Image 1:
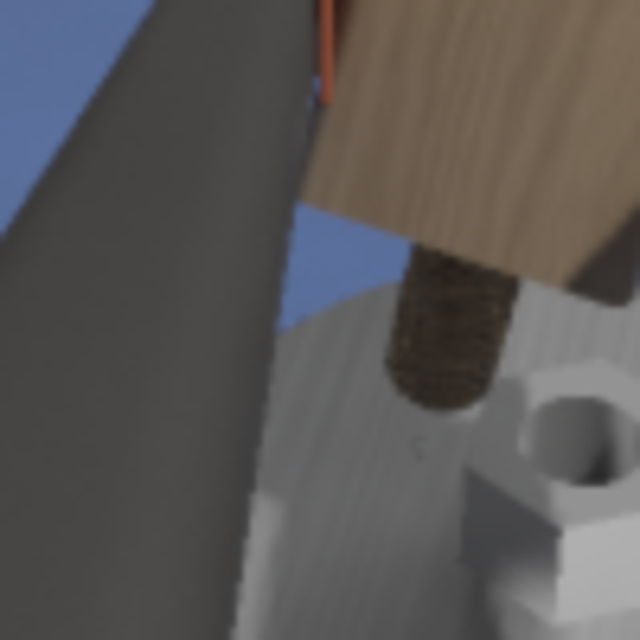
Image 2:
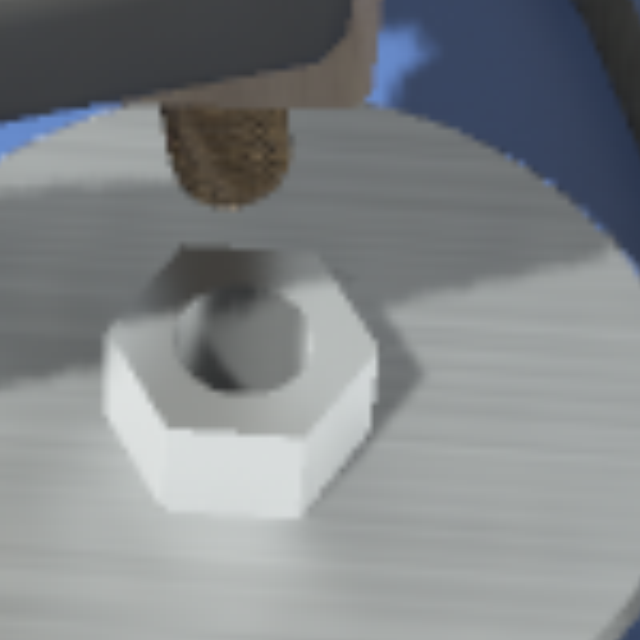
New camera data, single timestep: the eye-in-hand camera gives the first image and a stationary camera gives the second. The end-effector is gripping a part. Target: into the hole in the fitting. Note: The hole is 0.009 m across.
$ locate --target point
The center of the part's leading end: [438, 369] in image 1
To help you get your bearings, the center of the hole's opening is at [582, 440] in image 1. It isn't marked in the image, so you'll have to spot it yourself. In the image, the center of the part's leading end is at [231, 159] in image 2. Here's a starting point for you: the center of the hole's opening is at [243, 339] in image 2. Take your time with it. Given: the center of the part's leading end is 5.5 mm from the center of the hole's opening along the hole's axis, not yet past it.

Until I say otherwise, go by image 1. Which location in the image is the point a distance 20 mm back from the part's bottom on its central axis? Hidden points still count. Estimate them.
[491, 168]
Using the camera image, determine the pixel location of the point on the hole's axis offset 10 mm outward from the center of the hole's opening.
[592, 328]
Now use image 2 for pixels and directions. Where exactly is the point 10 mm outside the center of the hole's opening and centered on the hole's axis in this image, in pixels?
[250, 238]
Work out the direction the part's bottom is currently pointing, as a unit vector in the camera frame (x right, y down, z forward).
[0.15, 0.42, 0.89]
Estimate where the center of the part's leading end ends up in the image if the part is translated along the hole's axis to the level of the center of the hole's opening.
[228, 215]
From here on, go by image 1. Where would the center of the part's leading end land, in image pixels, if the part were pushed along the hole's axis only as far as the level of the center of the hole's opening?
[435, 430]
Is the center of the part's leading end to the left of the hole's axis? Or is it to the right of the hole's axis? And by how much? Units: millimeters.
10.5 mm left
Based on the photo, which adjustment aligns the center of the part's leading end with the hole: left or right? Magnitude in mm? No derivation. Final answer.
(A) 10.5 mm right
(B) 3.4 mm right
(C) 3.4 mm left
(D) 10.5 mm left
A
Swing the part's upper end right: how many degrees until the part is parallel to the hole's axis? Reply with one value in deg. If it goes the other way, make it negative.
-8
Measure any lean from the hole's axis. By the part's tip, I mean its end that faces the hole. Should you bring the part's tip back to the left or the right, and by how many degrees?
The right, 8°
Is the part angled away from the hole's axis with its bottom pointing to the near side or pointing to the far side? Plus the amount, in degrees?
8° to the far side
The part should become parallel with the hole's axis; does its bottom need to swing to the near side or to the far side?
near side
